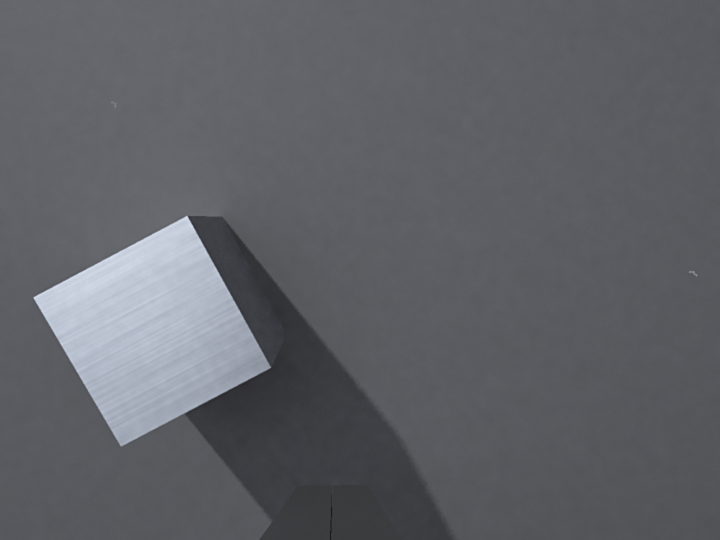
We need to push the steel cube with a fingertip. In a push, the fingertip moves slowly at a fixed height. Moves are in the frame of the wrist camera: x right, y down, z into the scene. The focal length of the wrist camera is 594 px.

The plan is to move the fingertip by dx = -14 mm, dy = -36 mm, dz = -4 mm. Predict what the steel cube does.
It slides, and turns counterclockwise by about 25° (seen from above).

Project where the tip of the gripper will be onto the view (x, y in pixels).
[262, 325]

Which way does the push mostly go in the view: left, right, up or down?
up

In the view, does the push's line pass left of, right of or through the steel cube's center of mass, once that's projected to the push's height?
Right of it
